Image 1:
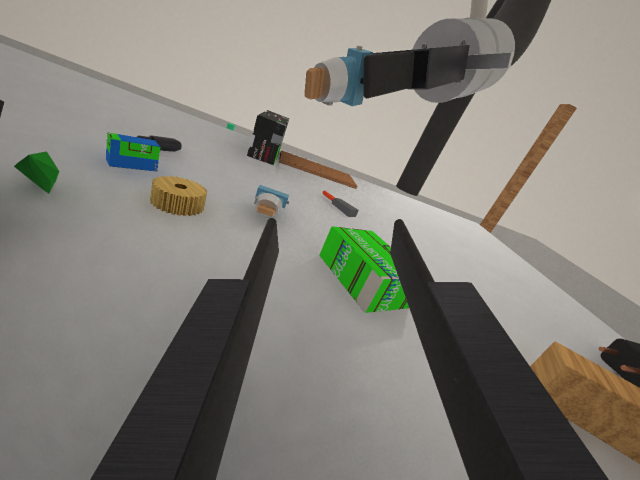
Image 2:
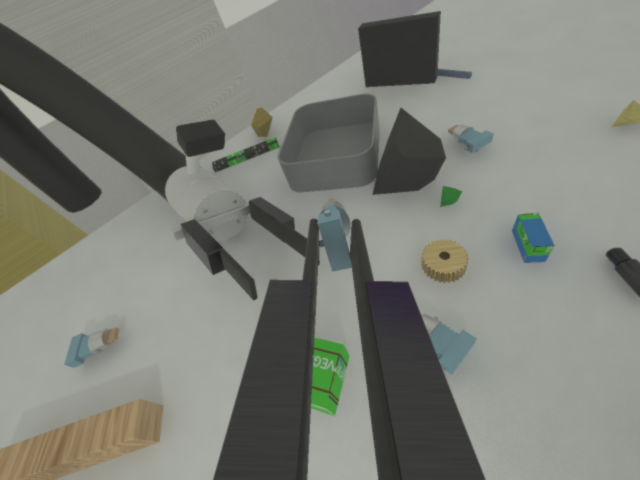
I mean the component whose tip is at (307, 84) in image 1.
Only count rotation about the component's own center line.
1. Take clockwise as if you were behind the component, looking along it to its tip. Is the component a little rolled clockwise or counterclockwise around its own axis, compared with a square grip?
counterclockwise

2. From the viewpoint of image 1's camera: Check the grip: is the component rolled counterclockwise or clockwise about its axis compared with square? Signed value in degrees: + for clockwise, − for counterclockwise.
15
